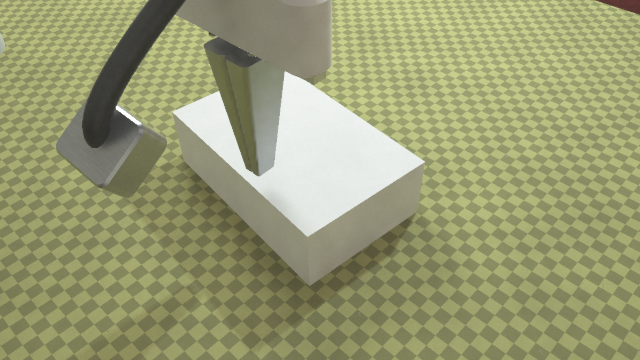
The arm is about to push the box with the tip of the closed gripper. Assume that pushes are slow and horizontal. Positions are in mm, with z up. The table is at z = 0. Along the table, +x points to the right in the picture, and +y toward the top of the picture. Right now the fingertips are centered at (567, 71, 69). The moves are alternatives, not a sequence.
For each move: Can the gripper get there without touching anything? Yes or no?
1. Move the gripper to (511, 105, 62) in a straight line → Yes
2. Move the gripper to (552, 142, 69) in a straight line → Yes
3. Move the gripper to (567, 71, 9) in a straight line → No
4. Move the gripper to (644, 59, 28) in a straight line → No
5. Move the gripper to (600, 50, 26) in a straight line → No
